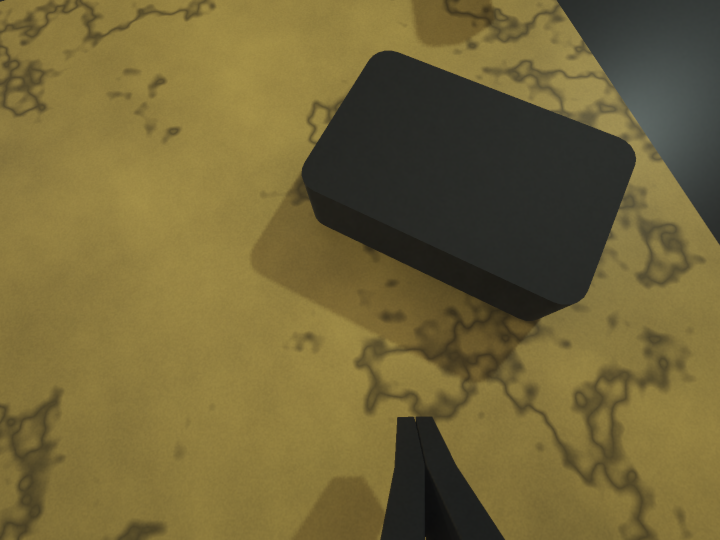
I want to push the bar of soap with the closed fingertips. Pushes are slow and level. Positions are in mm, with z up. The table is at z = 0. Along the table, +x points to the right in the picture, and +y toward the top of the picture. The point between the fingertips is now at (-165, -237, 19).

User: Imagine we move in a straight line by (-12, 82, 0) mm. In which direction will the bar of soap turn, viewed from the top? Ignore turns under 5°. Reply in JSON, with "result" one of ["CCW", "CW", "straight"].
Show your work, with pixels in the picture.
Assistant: The push goes from (415, 449) to (368, 172).
In the picture, it goes mostly up.
The center of mass is at (458, 184). Projected to the push's height, it's at (462, 175).
The push's line passes left of the center of mass.
Pushing up, left of the center of mass, turns it clockwise.
Answer: {"result": "CW"}
